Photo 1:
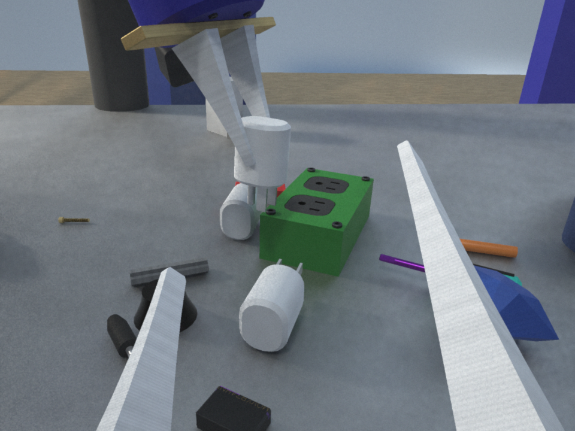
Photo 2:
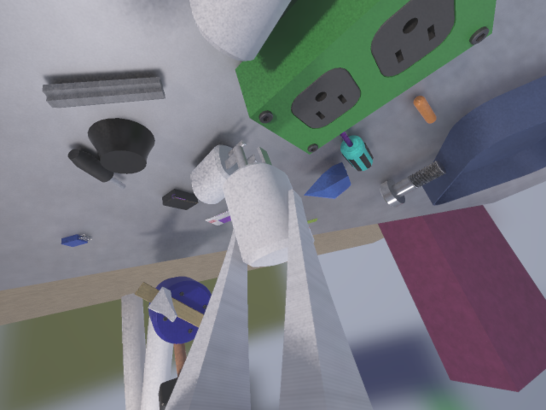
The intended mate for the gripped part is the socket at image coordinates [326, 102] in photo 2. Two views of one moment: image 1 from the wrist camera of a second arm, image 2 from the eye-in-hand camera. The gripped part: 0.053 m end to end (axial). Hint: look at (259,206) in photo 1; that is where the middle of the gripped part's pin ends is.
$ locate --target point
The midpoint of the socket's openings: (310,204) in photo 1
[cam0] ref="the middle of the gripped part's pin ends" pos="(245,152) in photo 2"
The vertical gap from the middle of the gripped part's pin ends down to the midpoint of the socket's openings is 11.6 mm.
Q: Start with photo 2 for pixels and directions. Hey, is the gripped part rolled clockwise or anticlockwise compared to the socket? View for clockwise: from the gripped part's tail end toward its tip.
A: clockwise
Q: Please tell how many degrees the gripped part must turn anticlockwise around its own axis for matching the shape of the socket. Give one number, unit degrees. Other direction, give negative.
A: 6
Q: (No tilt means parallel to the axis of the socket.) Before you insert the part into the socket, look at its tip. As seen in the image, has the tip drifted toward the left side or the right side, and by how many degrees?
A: The left side, 4 degrees
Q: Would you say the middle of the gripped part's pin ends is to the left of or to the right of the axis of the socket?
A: left
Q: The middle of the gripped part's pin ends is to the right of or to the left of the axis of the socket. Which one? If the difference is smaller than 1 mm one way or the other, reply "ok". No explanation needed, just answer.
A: left
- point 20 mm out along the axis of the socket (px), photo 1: (311,177)
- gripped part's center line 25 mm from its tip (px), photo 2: (261,196)
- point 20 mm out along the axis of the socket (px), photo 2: (341,134)
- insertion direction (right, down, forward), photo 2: [-0.26, -0.89, 0.37]
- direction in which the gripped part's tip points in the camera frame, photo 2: [-0.32, -0.86, 0.39]
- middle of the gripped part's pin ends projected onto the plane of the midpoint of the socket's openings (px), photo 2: (240,134)
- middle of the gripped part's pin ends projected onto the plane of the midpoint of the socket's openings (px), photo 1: (258,222)
